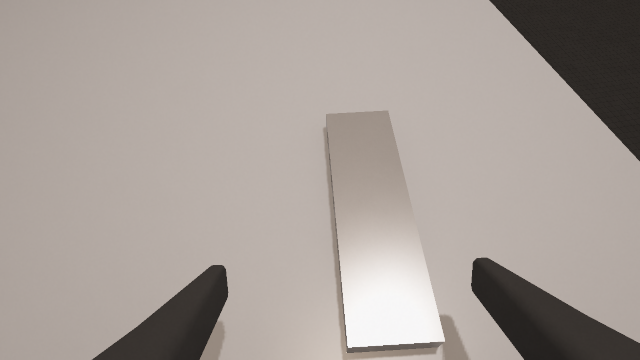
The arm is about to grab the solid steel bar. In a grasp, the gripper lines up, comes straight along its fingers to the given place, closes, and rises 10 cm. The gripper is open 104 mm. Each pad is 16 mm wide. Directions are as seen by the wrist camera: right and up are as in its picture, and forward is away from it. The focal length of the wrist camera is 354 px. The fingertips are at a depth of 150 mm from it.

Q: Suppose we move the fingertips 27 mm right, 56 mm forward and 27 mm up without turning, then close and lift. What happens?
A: It's held firmly, and lifts cleanly.
